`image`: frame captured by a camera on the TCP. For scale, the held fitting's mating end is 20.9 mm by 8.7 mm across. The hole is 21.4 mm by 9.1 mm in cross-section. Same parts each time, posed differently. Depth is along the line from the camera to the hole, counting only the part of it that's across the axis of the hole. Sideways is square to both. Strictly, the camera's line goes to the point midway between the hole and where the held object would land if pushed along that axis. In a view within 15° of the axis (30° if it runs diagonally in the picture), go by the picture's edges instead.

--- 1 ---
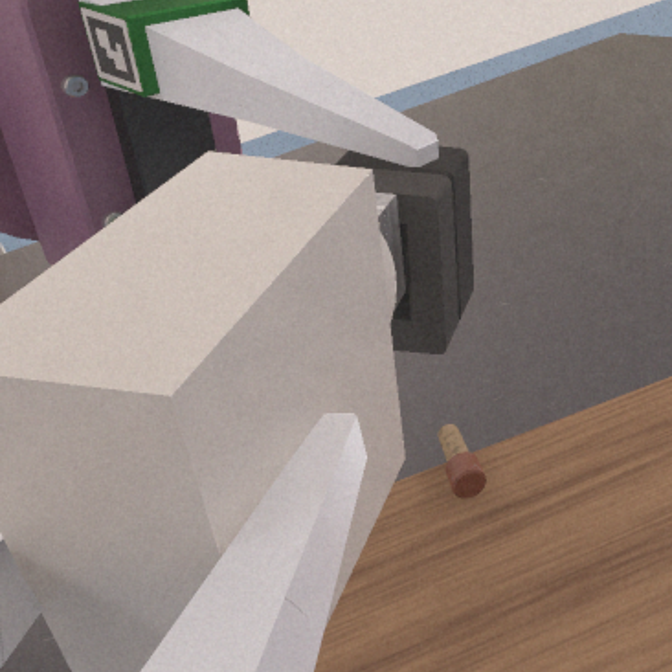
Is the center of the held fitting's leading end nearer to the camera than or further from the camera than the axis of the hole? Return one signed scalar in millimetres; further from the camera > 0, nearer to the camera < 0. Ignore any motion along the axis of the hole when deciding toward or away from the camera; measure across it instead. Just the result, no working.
-7.1

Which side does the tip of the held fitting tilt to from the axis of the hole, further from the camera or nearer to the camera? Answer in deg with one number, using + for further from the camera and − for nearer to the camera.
-2

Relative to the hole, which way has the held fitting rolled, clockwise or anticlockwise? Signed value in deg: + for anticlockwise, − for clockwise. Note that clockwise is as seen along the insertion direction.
0
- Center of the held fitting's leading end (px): (379, 239)

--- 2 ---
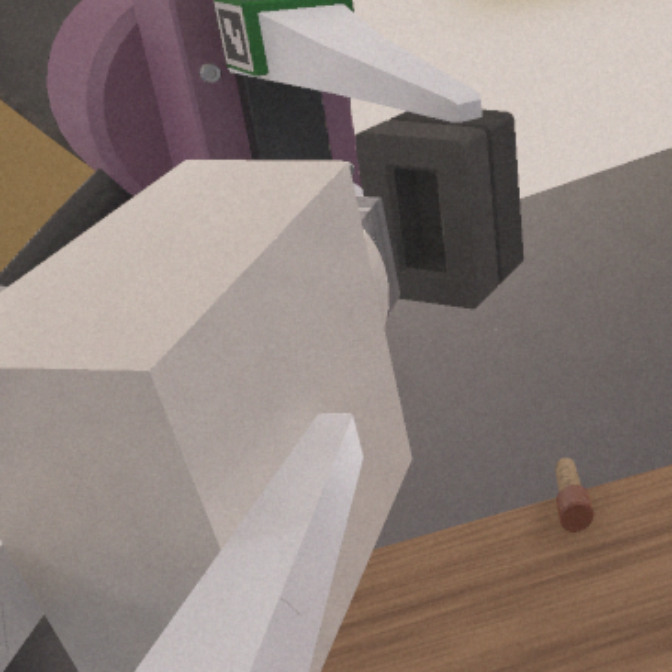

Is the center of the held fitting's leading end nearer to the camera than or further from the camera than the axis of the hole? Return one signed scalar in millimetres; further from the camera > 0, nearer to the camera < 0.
+2.6

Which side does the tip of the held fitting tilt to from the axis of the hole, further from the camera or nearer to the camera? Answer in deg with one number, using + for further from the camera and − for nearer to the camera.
+7

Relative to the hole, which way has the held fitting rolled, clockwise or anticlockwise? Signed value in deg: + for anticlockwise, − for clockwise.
0
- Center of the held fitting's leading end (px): (368, 245)

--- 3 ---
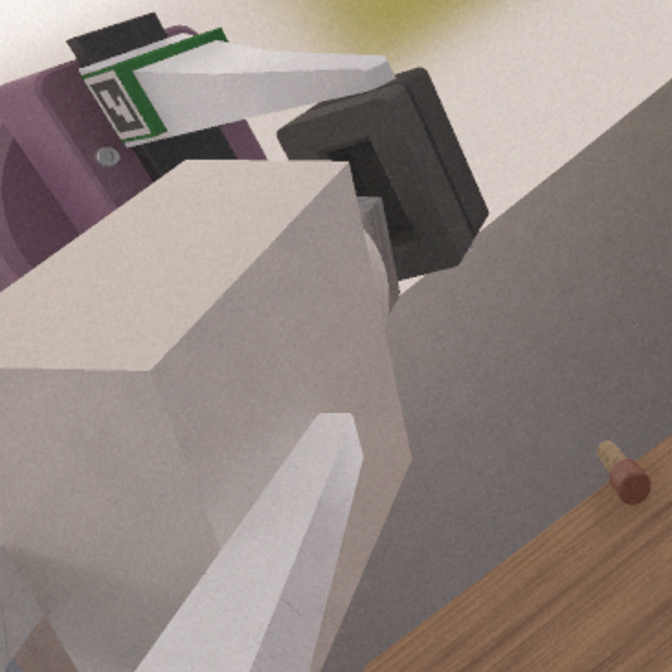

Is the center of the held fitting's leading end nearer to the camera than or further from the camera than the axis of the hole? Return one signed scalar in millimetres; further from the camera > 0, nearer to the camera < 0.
+3.2

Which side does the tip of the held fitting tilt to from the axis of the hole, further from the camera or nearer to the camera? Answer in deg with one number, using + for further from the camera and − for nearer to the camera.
-2

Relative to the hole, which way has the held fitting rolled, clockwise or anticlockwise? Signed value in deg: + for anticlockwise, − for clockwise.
-17
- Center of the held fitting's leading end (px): (368, 245)

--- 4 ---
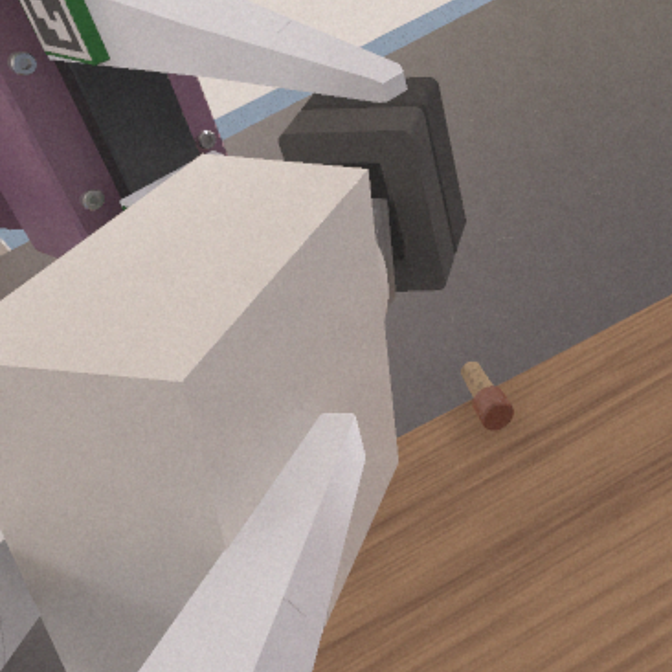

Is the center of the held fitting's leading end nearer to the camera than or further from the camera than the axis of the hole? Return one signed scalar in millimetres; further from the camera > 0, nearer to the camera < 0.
+3.5

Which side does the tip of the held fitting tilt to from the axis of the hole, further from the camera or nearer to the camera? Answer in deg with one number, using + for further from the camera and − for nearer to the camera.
+3

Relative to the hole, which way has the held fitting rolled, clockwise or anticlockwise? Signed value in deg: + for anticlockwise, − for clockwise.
-6
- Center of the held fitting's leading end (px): (369, 245)

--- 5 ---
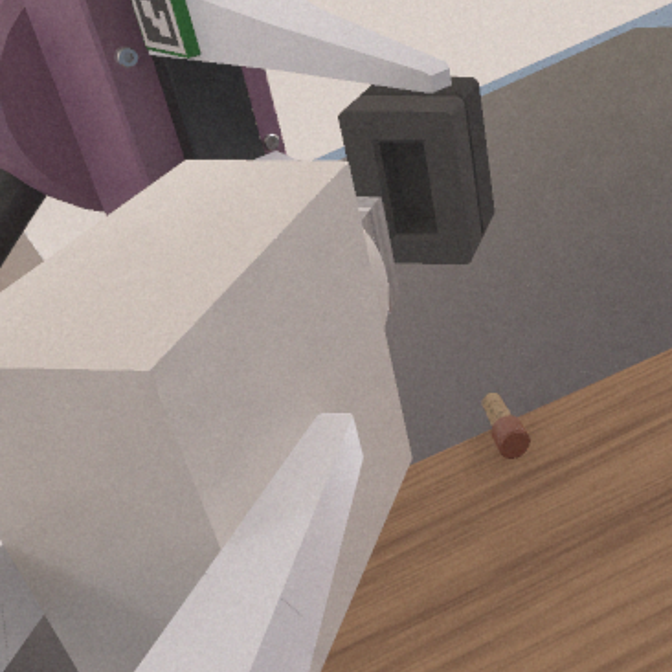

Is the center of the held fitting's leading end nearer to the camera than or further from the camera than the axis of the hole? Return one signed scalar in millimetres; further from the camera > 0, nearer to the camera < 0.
0.0

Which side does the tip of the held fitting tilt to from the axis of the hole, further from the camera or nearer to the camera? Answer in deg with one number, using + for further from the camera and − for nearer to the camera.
0

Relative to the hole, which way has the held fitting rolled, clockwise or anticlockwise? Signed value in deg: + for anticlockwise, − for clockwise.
0
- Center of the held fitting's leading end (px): (368, 245)
